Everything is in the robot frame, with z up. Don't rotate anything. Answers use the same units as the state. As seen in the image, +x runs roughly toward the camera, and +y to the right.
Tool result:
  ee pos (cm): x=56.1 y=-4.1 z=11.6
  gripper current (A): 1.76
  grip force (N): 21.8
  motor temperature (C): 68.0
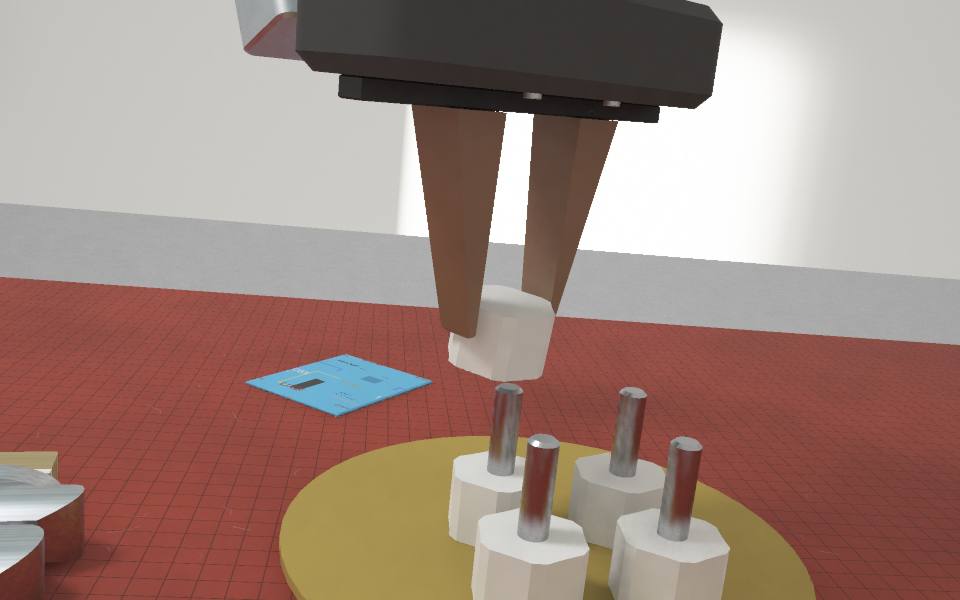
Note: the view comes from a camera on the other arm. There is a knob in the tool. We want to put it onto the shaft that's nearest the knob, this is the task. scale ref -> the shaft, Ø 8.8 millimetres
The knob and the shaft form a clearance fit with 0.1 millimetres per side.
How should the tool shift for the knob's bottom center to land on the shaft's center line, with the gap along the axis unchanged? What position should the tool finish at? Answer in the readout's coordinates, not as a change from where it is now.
x=56.7 y=-3.6 z=11.6

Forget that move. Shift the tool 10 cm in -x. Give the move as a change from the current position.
x=-10.0 y=0.0 z=0.0
